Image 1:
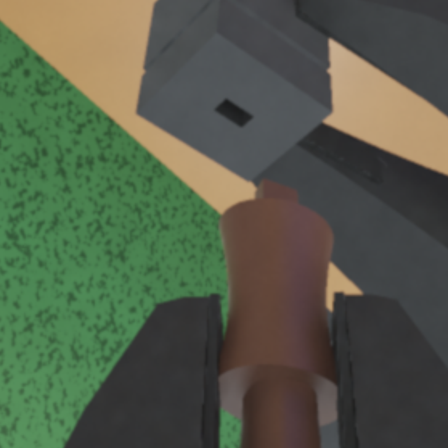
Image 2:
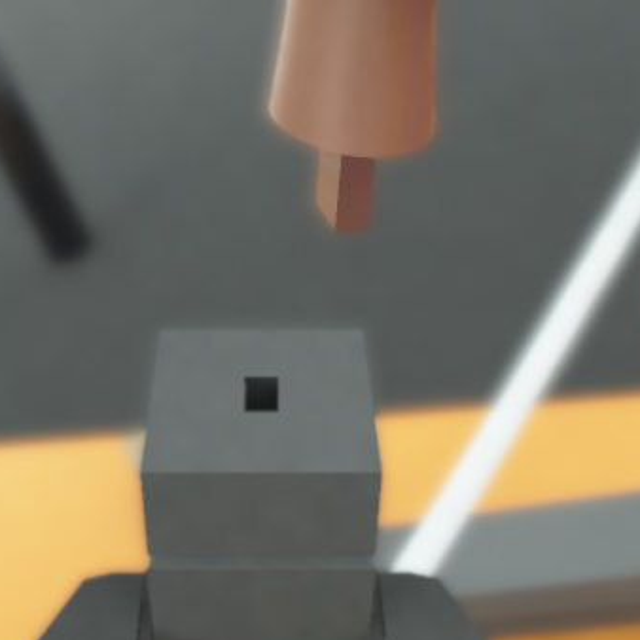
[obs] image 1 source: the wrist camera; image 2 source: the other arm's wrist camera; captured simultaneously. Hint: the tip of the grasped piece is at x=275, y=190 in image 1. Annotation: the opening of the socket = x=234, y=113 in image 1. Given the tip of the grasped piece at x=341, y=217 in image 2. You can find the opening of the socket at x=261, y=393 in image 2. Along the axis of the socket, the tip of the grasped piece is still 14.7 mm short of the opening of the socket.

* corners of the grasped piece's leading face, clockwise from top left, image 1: x=263, y=177, x=297, y=189, x=288, y=202, x=254, y=190
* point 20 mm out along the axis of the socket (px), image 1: x=227, y=240
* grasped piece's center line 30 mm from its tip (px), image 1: x=280, y=438
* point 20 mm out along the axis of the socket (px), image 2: x=261, y=116
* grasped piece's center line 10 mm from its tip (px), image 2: x=356, y=49
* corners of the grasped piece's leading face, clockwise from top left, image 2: x=314, y=204, x=347, y=202, x=368, y=230, x=334, y=233
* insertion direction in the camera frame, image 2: [0.00, 0.79, 0.61]
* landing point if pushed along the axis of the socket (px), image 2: x=331, y=414
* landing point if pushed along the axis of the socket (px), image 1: x=276, y=100
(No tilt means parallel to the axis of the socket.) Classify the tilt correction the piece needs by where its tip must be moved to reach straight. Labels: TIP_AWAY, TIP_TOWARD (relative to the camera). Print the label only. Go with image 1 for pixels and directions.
TIP_TOWARD
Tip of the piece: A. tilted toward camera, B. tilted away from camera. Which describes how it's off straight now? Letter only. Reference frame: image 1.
B
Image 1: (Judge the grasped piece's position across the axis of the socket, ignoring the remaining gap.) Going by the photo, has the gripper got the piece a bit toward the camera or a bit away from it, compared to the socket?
A bit toward the camera, 2.2 mm.
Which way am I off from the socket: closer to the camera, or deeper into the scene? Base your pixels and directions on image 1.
Closer to the camera.
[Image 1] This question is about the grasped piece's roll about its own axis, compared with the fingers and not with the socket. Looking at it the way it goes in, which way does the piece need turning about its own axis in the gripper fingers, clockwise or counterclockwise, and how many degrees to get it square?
27° counterclockwise
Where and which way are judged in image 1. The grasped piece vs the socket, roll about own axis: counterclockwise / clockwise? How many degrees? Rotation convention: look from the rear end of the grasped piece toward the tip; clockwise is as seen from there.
counterclockwise, 14°
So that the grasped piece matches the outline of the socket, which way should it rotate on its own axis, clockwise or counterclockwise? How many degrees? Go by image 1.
clockwise, 14°
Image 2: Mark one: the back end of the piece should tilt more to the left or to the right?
left
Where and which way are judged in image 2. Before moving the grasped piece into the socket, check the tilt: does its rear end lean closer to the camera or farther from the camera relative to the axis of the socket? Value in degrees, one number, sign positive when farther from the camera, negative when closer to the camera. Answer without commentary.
1
